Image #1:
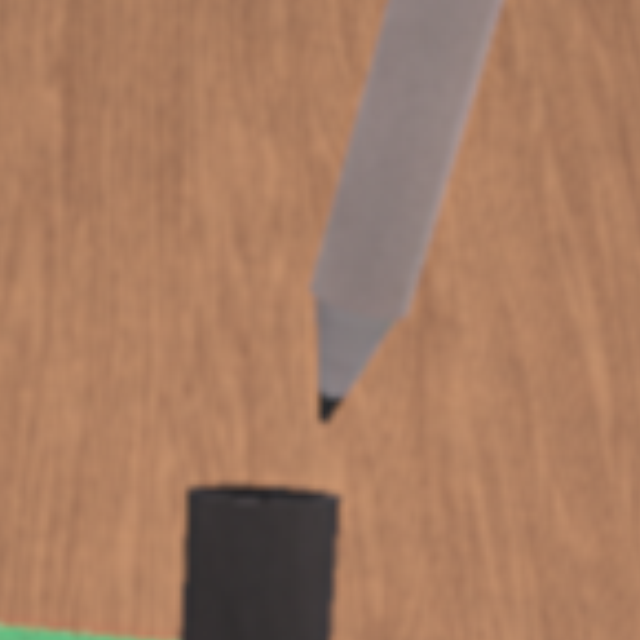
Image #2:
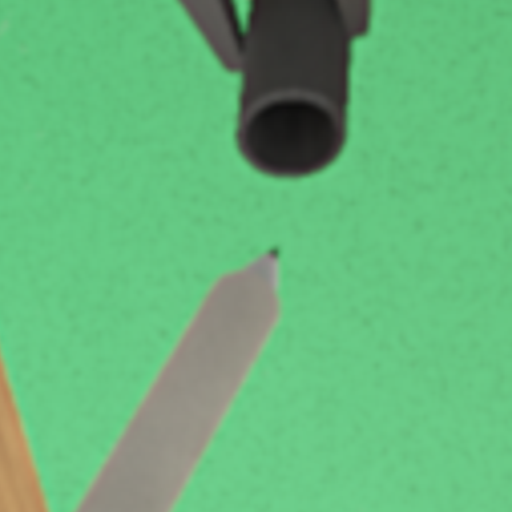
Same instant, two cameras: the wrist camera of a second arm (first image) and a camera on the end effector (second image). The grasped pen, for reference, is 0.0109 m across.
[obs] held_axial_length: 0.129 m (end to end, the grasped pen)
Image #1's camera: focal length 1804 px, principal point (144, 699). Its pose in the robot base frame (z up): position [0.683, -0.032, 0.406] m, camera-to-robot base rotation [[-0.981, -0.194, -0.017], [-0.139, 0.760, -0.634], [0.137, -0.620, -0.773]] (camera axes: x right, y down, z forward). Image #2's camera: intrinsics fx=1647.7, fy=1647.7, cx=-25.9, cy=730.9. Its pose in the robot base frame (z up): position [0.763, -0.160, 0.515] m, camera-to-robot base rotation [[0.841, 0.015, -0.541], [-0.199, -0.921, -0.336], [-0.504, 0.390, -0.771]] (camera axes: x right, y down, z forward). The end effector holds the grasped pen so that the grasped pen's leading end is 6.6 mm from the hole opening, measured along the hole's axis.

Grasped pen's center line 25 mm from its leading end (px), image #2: (219, 347)
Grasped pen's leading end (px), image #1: (323, 421)
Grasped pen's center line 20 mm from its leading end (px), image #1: (374, 246)
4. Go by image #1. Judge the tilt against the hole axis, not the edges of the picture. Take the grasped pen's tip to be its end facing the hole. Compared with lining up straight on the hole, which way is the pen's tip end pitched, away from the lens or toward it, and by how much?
Away from the lens, 15°
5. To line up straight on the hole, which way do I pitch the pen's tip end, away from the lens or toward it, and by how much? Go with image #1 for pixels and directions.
Toward the lens, 15°
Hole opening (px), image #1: (263, 493)
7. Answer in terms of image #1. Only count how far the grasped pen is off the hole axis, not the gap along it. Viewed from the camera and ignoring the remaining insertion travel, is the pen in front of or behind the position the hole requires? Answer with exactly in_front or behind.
behind
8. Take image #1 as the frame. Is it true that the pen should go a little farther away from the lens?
No
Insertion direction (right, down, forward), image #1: [-0.04, 0.97, 0.22]
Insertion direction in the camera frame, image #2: [0.15, -0.86, 0.48]
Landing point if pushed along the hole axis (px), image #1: (319, 481)
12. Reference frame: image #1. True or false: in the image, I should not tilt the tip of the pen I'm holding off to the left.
True
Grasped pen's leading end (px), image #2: (275, 250)
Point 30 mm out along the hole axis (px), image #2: (279, 288)
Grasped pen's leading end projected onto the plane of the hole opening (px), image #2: (278, 219)
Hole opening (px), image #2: (290, 136)
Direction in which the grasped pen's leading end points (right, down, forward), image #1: [-0.22, 0.86, 0.47]
